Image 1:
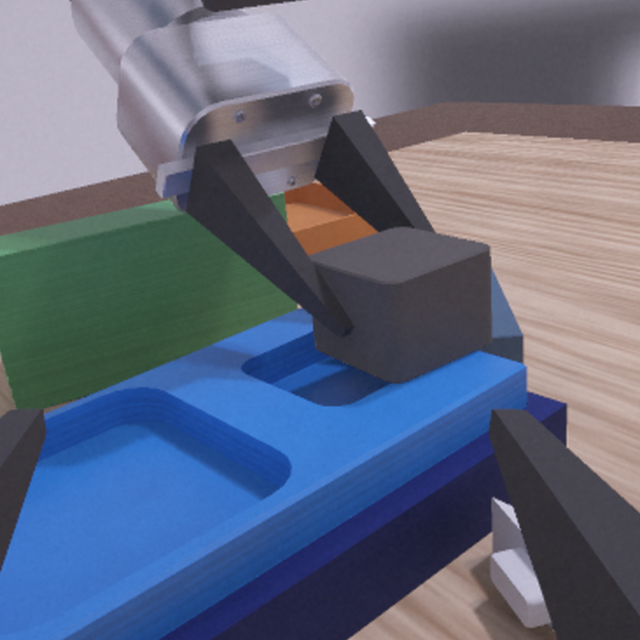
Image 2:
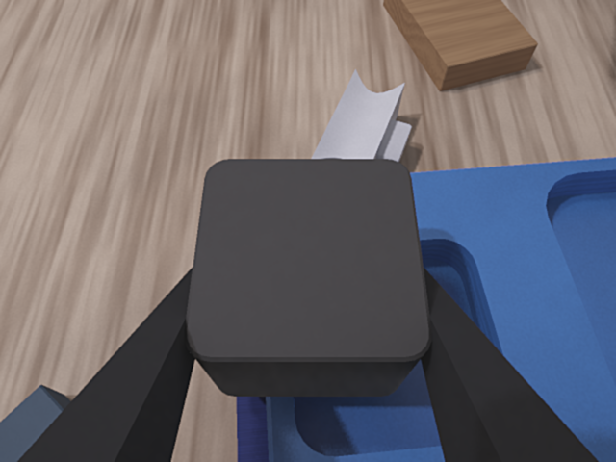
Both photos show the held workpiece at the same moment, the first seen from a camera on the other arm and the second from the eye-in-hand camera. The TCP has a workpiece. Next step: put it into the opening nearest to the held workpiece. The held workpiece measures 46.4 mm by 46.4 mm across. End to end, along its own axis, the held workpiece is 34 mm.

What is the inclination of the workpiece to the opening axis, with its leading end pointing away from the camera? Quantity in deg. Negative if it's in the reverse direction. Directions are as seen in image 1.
0
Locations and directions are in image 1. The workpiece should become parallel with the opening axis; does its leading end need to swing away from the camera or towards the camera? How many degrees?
0 deg
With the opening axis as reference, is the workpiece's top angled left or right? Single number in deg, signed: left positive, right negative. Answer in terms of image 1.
0
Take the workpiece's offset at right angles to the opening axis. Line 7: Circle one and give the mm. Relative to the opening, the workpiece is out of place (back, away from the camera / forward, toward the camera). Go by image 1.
Back, away from the camera, 8 mm
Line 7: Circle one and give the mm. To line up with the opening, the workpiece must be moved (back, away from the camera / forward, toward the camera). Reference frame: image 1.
Forward, toward the camera, 8 mm
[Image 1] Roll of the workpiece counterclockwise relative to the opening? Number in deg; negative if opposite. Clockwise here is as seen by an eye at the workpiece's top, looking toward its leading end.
-5
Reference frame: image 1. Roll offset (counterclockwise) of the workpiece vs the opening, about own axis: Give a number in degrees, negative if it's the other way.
-5
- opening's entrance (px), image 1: [338, 359]
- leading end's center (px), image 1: [401, 345]
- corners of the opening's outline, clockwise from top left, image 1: [230, 367], [340, 318], [451, 351], [335, 412]
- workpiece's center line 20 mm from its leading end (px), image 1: [398, 291]
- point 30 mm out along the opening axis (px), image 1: [330, 277]
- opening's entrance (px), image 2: [392, 335]
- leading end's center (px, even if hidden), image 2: [308, 306]
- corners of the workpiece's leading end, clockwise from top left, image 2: [230, 232], [385, 232], [400, 394], [215, 394]
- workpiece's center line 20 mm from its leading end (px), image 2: [308, 275]
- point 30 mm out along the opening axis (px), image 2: [415, 290]
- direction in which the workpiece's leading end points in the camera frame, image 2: [0.00, 0.49, 0.87]
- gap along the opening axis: 0 mm
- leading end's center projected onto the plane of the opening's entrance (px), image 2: [308, 306]
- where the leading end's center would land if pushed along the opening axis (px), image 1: [401, 345]
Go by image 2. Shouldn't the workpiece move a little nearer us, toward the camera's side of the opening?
Yes
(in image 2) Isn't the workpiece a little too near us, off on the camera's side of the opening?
No
